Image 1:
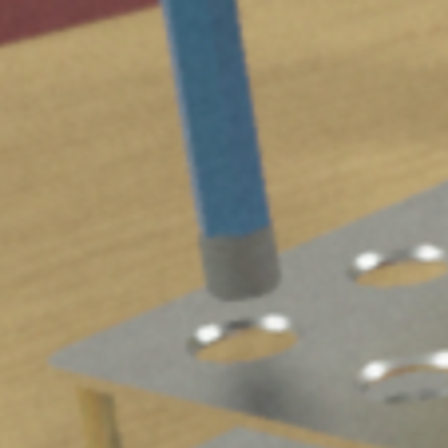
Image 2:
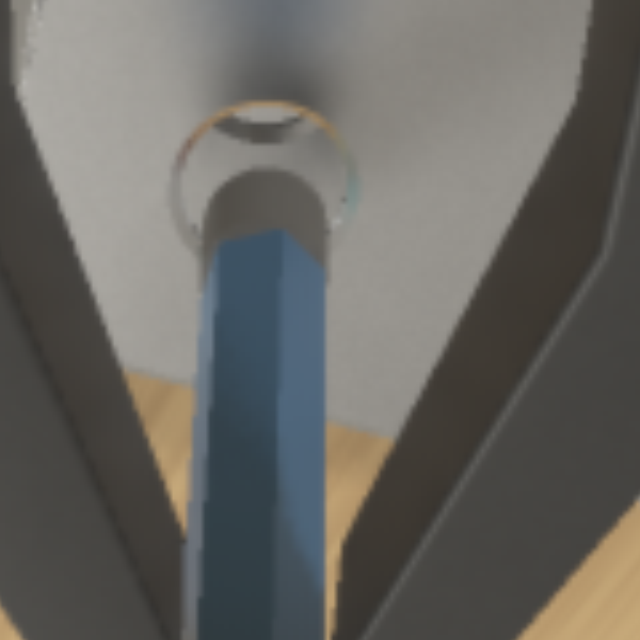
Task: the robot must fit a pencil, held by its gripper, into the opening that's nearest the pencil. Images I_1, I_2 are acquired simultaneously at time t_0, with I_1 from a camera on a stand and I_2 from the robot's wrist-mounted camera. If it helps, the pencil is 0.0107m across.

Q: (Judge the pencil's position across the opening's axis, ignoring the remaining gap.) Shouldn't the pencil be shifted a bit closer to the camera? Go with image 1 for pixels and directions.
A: Yes
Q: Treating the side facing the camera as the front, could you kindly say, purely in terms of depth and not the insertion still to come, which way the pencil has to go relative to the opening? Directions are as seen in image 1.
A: Toward the front
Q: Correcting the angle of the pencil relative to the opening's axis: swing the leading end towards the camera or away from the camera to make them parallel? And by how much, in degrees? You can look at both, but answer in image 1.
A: 0°
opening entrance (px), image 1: [245, 339]
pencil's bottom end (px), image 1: [245, 290]
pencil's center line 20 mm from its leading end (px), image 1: [224, 158]
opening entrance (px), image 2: [263, 195]
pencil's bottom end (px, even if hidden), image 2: [265, 221]
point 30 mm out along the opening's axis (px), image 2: [256, 395]
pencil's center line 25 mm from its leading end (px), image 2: [259, 393]
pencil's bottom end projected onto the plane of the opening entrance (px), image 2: [266, 177]
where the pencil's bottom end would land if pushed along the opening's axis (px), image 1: [252, 335]
